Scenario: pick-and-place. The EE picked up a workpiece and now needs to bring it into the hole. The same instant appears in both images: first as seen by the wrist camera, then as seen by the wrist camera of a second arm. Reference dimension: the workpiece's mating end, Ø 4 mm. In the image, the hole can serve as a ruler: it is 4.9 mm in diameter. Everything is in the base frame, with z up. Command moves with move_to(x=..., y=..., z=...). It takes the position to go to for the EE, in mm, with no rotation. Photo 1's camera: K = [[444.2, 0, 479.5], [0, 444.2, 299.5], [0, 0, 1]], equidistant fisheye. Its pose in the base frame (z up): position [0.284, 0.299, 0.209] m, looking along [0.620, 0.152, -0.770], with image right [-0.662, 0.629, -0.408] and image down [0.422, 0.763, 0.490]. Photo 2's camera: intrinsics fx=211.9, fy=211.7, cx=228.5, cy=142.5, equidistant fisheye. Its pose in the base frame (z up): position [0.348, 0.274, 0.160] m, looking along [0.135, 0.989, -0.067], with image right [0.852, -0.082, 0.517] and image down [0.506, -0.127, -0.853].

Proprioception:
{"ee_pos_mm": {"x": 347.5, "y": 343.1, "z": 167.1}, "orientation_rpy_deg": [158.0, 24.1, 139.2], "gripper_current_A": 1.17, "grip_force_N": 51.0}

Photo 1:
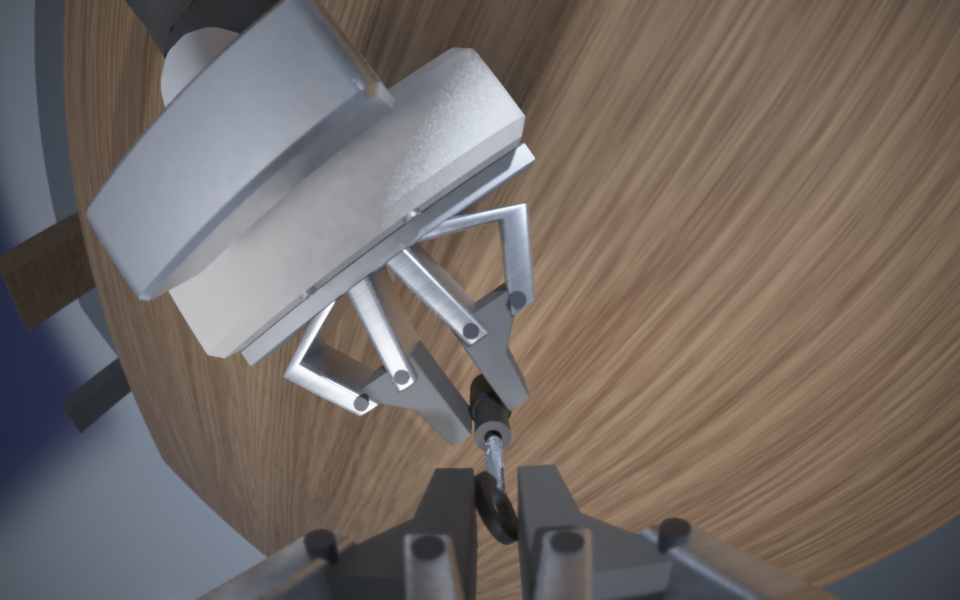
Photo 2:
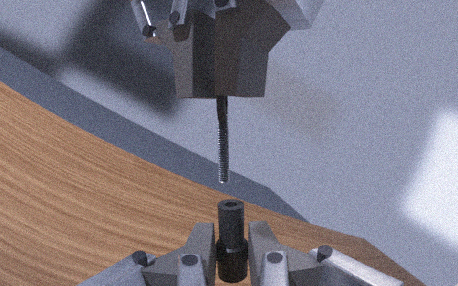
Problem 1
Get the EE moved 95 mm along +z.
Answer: move_to(x=347.5, y=343.1, z=262.1)

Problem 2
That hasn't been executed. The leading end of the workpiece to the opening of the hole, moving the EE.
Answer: move_to(x=355.2, y=346.5, z=159.6)
